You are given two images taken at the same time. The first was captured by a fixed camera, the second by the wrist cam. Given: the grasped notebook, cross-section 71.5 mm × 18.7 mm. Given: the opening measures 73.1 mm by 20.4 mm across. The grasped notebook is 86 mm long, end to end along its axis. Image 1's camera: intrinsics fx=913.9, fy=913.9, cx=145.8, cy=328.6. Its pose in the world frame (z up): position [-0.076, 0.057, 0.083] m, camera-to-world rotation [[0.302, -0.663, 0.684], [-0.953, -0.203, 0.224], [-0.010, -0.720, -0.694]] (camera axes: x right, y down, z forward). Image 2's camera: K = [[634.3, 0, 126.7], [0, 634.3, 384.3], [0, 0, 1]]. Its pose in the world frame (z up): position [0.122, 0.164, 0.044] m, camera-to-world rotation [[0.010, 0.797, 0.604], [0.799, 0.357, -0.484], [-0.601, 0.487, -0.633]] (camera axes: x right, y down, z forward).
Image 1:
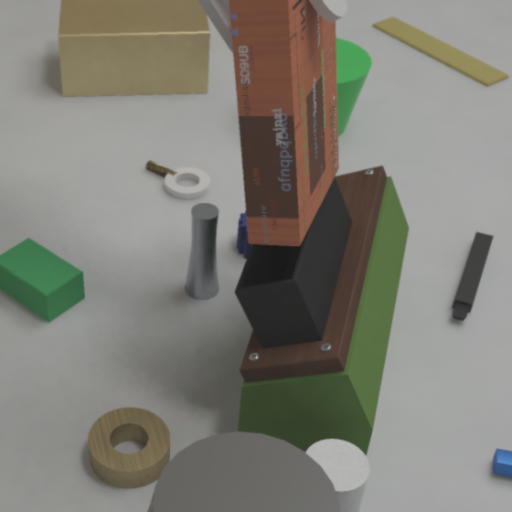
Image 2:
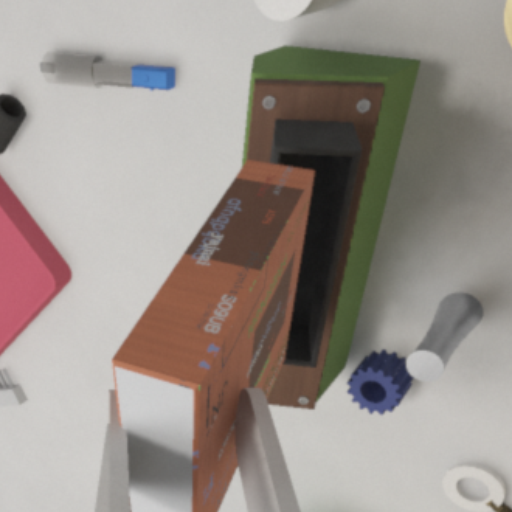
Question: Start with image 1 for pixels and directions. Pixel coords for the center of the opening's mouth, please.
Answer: (284, 224)
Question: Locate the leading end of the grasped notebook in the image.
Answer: (297, 204)
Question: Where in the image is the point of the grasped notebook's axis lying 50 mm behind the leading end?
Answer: (290, 75)
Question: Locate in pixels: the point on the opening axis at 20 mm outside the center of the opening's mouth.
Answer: (266, 183)
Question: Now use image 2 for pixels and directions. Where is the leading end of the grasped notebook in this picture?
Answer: (268, 269)
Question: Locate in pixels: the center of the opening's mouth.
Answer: (297, 268)
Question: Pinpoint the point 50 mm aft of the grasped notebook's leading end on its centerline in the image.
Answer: (212, 377)
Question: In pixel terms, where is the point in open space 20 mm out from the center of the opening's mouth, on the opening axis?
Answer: (299, 298)
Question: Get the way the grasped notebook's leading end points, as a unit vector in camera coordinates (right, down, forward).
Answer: [0.43, -0.68, 0.59]
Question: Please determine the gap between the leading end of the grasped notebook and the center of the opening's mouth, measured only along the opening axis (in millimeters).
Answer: 10 mm
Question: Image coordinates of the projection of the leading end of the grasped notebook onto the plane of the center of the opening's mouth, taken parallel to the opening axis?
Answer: (269, 255)
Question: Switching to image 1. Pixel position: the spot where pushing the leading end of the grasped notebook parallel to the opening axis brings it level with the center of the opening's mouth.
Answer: (305, 225)
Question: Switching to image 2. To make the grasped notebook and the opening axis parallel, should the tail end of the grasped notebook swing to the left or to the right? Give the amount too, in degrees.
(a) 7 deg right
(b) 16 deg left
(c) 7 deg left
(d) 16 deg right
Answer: d
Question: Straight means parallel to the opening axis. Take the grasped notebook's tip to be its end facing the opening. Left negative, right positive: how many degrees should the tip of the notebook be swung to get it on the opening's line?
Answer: -16°
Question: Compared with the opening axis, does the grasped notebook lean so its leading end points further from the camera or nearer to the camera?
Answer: Nearer
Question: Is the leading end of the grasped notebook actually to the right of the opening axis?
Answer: No
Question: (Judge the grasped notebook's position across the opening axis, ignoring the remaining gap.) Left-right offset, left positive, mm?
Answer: 9 mm
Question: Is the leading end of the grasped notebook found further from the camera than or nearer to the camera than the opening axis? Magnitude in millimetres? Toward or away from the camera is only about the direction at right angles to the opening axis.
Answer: Nearer, 5 mm
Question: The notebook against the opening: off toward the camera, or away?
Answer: toward the camera
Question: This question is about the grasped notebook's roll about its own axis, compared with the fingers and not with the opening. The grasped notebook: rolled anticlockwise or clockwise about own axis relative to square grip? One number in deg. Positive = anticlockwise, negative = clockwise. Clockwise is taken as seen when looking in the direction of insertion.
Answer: 6
